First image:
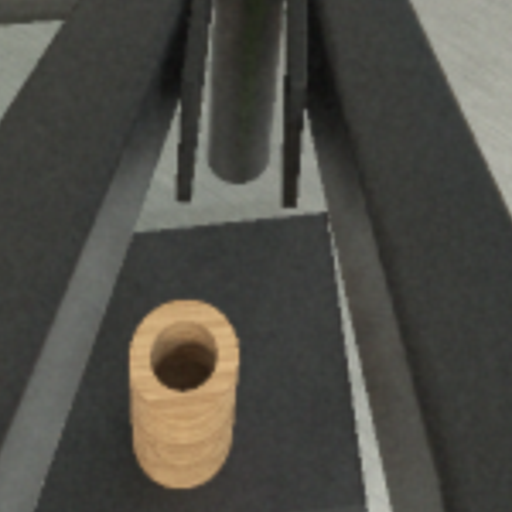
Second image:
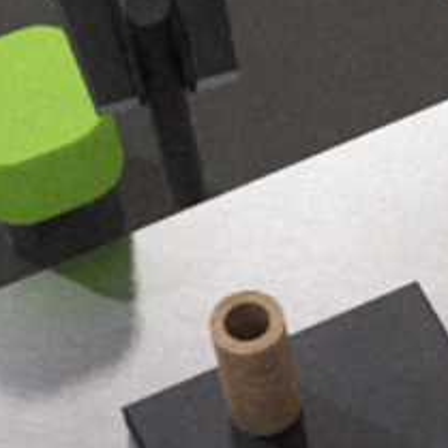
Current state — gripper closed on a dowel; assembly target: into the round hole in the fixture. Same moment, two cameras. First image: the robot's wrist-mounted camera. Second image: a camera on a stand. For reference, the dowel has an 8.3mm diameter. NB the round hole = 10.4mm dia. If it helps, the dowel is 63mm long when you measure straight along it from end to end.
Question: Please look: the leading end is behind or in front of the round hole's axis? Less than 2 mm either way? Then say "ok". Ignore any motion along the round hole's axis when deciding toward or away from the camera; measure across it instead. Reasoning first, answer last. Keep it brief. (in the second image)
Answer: The second image: leading end at (188, 190), round hole at (247, 321)
The first image: leading end at (238, 154), round hole at (184, 355)
Let g be the gap along the axis, d the offset away from the second image's camera, and s the offset to the right in the second image
s ≈ -5.9 mm
In the second image it looks 28.2 mm out along the axis: 0.55 g + 0.84 d + 0.01 s = 28.2
In the first image it looks 23.2 mm out along the axis: 0.33 g - 0.93 d + 0.13 s = 23.2
Solving: g = 58.8 mm, d = -4.9 mm
Answer: in front
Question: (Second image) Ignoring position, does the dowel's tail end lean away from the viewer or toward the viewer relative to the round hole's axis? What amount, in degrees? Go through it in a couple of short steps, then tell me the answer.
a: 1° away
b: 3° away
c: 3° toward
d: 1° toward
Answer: If it were straight, the dowel would be seen about 36° from end-on
It's seen about 33° from end-on
Its tail end leans 36 - 33 = 3° toward the viewer, so its leading end points away from the viewer
Answer: c
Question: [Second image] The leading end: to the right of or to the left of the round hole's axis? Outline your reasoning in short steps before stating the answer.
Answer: Leading end at (188, 190), round hole at (247, 321)
Gap along the axis ≈ 58.7 mm
Pushed straight in, it lands at (224, 345)
Its miss has a component of 27.4 px to the left
Scale that way ≈ 4.64 px/mm
Offset = 27.4 / 4.64 = 5.9 mm
Answer: left
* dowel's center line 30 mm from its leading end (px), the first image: (247, 23)
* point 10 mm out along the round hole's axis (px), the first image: (184, 330)
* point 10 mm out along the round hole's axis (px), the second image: (241, 296)
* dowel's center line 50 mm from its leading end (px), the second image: (155, 47)
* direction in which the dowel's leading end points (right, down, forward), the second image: [0.02, 0.48, 0.88]
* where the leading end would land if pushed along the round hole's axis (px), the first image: (226, 328)
